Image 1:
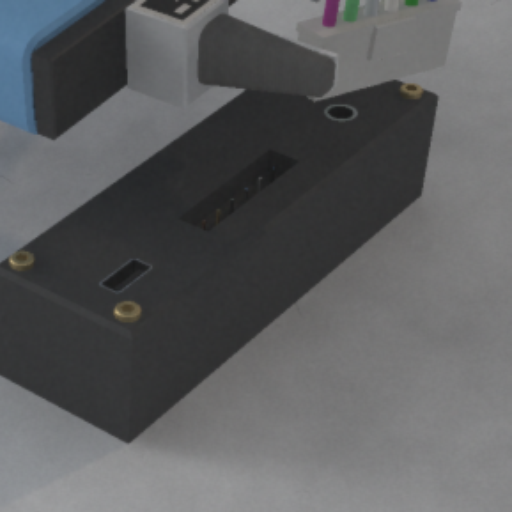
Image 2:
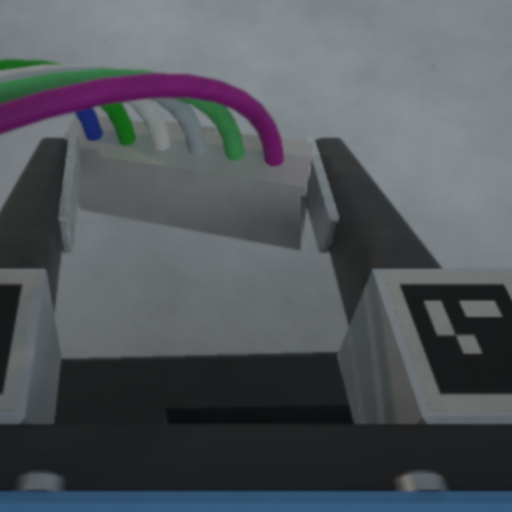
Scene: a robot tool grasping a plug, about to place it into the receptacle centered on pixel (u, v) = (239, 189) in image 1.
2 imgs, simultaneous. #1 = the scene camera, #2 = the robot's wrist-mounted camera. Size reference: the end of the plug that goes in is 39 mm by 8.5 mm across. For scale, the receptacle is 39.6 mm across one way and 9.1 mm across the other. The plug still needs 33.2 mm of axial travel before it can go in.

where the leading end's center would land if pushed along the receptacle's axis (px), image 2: (192, 311)
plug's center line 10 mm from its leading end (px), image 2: (183, 171)
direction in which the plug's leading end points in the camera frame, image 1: [-0.01, 0.78, 0.62]

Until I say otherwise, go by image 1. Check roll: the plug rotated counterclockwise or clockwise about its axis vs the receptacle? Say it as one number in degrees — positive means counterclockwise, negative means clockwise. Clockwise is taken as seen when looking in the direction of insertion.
-18

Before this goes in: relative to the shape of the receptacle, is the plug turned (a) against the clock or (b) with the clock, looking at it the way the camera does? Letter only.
b

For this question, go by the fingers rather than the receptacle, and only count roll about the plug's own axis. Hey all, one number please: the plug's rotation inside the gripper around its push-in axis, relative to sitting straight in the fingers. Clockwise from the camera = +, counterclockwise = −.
19°

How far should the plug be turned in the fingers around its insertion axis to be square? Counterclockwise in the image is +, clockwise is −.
19°
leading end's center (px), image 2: (189, 210)
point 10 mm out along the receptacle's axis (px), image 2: (281, 408)
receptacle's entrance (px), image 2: (277, 433)

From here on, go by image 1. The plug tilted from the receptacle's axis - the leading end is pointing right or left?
left
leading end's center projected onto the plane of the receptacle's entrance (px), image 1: (351, 197)
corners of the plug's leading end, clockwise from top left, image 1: (290, 87), (419, 52), (444, 66), (313, 102)
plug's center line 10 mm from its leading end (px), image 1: (375, 36)
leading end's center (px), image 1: (368, 76)
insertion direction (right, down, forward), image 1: [0.05, 0.74, 0.67]

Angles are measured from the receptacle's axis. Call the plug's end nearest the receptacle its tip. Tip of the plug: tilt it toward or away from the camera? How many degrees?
Away, 4°

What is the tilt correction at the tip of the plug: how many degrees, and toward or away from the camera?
4° away from the camera
